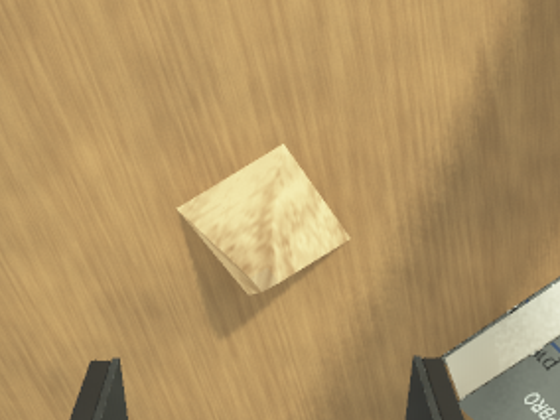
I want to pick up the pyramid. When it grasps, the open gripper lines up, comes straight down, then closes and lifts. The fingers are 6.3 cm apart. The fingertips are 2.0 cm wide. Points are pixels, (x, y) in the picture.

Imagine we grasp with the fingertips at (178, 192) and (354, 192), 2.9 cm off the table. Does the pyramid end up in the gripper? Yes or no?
No
